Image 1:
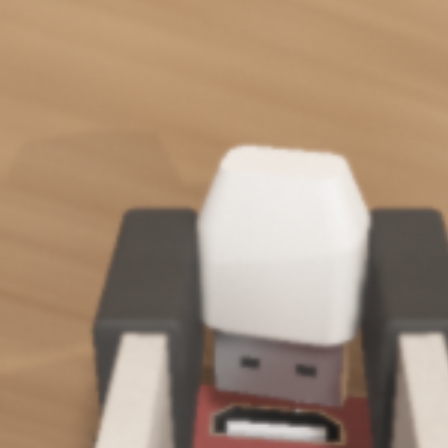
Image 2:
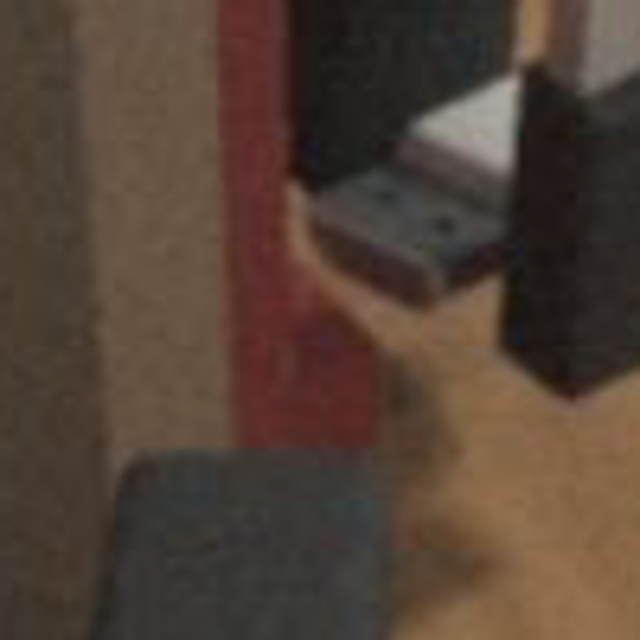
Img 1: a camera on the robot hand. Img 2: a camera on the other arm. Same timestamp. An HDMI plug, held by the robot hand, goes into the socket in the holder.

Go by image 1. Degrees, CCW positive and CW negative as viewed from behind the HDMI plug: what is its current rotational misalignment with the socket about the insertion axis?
-14°
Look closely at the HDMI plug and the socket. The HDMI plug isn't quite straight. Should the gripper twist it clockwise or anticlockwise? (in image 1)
anticlockwise
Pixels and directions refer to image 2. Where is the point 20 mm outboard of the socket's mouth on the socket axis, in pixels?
x=534, y=208
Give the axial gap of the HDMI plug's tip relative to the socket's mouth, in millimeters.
6
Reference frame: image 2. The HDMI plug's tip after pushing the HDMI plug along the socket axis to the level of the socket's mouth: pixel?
x=289, y=301
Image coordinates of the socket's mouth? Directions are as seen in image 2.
x=289, y=318
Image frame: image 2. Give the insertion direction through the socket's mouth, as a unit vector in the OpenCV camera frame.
[-0.82, 0.42, -0.40]
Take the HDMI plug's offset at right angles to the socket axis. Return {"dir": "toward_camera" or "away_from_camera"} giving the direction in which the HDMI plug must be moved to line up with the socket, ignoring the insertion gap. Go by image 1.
{"dir": "away_from_camera"}
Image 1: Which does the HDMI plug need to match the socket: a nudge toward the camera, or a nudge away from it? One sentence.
It needs a nudge away from the camera.
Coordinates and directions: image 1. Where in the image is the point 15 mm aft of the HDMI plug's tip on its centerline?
x=283, y=268
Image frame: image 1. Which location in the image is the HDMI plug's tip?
x=283, y=388
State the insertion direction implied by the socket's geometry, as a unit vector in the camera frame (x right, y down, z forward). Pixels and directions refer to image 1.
[-0.10, 0.83, 0.54]
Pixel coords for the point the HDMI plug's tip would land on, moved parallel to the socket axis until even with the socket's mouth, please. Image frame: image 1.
x=277, y=432
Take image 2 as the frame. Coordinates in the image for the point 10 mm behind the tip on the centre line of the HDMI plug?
x=484, y=210
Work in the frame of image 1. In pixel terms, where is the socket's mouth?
x=277, y=423
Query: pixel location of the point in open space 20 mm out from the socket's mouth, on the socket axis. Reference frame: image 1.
x=295, y=276
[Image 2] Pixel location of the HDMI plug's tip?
x=370, y=265
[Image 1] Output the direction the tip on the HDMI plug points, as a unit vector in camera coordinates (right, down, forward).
[0.00, 0.87, 0.49]
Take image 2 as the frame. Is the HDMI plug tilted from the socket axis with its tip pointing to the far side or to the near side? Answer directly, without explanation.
Near side
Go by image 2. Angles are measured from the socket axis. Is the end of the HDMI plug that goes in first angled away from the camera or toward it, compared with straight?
toward
